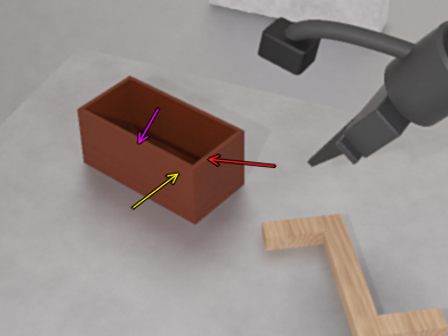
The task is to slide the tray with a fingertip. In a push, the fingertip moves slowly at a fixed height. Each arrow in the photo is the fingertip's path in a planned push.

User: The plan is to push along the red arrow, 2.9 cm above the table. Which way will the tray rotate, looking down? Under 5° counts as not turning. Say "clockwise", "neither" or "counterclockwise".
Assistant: neither
